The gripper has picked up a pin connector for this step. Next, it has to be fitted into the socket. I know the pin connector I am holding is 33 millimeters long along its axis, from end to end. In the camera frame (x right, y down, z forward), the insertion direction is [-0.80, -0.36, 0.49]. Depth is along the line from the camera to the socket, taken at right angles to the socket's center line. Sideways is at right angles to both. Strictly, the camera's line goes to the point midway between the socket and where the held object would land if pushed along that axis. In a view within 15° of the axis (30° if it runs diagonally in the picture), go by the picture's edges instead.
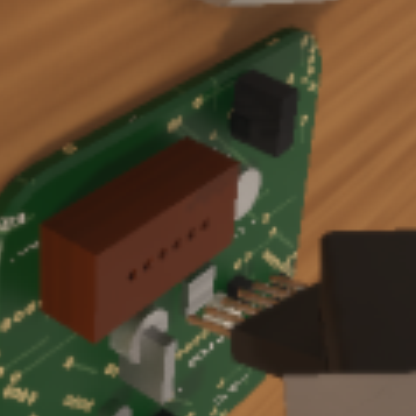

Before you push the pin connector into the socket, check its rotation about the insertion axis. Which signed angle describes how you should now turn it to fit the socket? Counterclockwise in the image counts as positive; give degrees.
+7°

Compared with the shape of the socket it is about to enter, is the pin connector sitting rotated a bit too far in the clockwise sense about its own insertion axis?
Yes

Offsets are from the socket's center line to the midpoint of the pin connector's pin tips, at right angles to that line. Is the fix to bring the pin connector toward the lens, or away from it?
Away from the lens, 1.6 mm.

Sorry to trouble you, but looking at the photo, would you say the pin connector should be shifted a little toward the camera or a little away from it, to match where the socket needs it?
away

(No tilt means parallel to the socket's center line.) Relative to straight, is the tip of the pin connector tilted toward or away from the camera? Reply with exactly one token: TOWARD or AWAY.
AWAY

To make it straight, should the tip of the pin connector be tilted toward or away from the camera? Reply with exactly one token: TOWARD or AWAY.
TOWARD
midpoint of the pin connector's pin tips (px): x=232, y=297
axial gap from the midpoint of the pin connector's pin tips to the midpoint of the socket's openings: 10.3 mm
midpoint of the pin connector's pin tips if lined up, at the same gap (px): x=244, y=288
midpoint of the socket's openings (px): x=170, y=249
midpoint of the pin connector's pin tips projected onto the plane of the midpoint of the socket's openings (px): x=158, y=256

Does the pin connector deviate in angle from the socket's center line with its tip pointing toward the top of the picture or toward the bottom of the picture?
down
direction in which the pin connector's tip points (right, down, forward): [-0.73, -0.12, 0.67]
